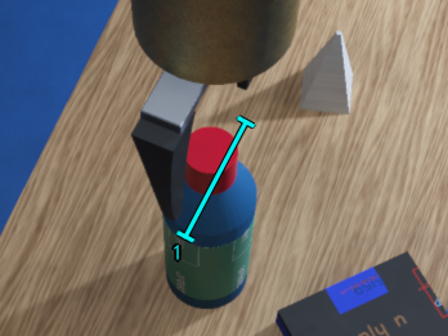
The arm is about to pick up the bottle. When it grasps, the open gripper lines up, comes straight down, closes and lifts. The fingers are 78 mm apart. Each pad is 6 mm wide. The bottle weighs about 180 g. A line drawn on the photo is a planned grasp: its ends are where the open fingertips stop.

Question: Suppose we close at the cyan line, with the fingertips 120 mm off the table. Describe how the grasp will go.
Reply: It's held firmly, and lifts cleanly.
